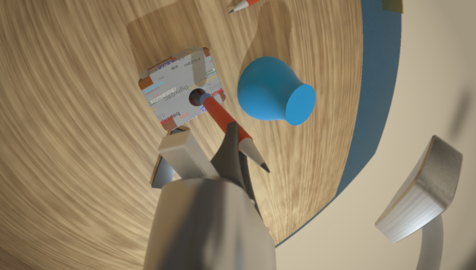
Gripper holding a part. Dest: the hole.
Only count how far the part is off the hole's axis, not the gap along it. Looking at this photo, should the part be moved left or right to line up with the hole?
It should be moved left.

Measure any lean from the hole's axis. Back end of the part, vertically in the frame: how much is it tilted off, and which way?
7°, down

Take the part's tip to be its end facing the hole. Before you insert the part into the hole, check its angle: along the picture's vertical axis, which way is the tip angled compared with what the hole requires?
Up

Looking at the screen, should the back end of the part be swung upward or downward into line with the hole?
upward
